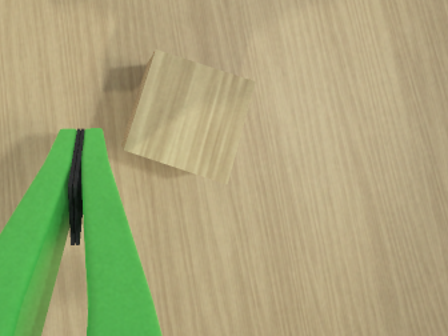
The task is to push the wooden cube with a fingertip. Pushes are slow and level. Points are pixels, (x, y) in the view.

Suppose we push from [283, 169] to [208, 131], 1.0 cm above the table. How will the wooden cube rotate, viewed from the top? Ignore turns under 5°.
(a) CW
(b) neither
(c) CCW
b
